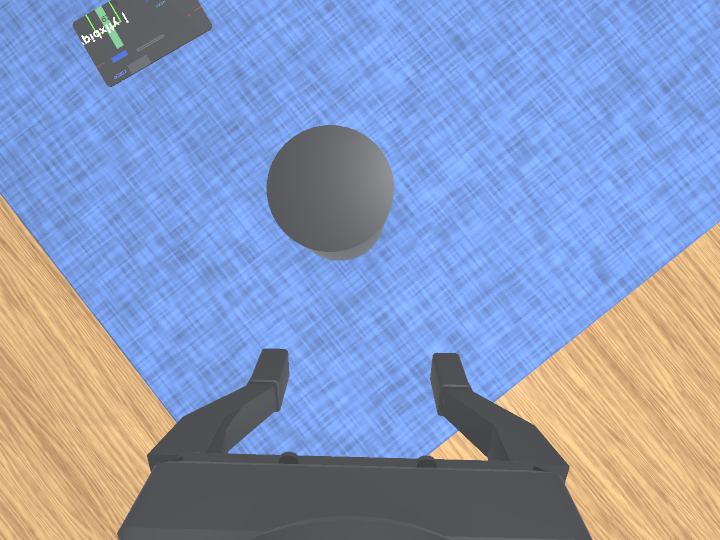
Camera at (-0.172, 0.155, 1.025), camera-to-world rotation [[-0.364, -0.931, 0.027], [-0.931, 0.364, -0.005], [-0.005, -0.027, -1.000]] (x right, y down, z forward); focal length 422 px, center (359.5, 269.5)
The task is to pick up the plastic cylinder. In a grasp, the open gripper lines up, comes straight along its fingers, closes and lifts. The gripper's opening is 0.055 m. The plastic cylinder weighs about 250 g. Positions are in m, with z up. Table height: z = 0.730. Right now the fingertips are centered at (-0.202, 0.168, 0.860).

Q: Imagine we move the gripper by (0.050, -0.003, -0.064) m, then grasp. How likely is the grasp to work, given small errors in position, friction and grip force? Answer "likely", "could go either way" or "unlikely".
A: unlikely

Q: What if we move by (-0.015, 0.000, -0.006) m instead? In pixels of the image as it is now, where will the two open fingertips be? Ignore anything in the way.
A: (305, 396) and (443, 400)

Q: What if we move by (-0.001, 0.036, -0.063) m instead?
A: (247, 366) and (350, 369)

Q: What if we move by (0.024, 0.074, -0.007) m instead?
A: (99, 370) and (235, 373)

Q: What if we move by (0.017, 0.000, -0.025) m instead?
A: (285, 317) and (408, 320)
